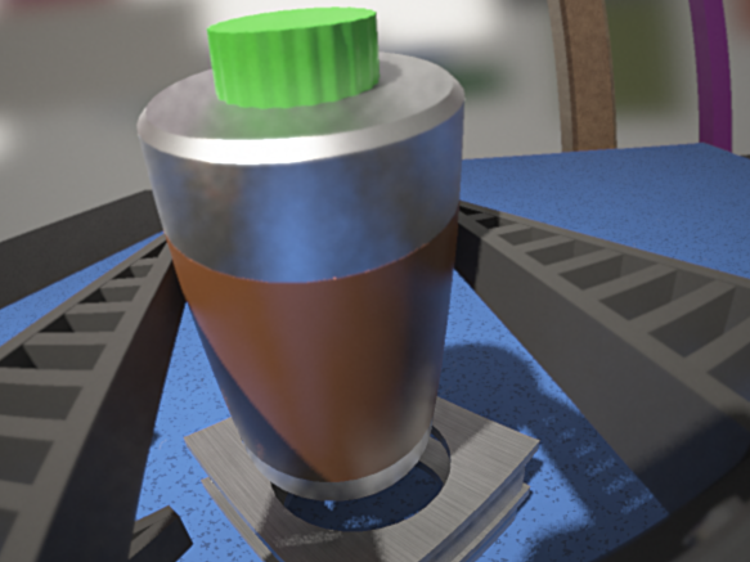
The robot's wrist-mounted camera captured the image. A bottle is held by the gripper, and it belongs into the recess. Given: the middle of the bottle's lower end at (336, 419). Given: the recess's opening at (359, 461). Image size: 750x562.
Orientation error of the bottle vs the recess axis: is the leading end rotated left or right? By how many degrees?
1.3° left

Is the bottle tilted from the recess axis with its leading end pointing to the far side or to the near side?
Far side

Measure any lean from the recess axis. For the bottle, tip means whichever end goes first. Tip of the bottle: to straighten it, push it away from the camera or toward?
Toward

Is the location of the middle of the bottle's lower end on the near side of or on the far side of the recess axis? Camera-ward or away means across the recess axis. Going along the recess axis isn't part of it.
Far side

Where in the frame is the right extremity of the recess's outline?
(447, 444)

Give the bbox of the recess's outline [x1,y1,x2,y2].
[269, 406, 451, 531]

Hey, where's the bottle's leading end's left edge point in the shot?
(249, 426)

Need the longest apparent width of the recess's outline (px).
182

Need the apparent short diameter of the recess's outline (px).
124

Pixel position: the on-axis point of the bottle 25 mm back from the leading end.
(330, 374)

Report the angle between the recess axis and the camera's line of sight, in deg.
43.2

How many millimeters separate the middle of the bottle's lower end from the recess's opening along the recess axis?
19.2 mm

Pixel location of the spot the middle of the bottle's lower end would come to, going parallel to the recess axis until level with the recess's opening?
(342, 458)

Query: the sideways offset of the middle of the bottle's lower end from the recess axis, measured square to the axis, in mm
6.0
